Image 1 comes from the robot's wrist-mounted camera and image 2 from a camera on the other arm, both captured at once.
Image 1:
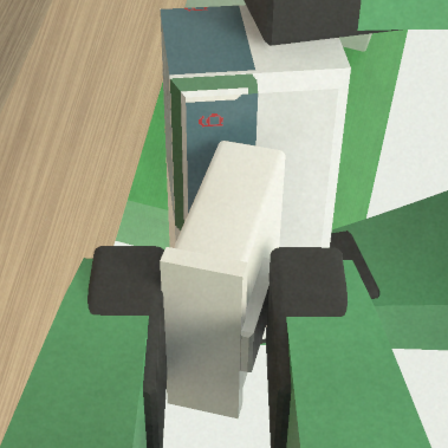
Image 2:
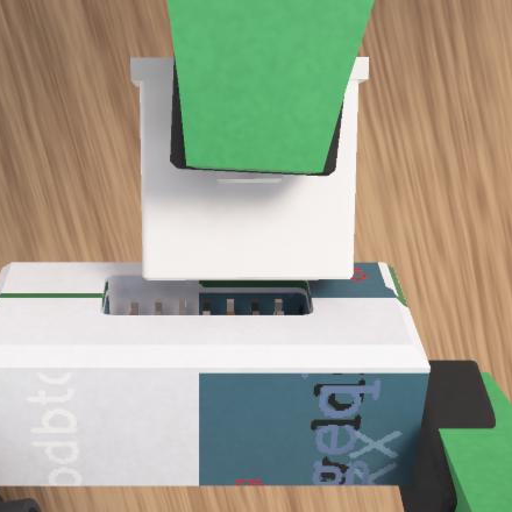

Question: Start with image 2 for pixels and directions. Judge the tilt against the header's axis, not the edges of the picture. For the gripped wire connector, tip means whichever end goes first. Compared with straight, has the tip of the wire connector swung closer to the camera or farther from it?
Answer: closer

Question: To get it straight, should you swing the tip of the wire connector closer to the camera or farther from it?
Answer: farther

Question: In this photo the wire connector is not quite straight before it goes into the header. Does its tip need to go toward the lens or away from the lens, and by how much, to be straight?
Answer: Away from the lens, 22°

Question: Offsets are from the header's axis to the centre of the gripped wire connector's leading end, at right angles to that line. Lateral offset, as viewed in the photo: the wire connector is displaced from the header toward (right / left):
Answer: Right

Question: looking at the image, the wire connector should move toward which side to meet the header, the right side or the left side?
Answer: the left side
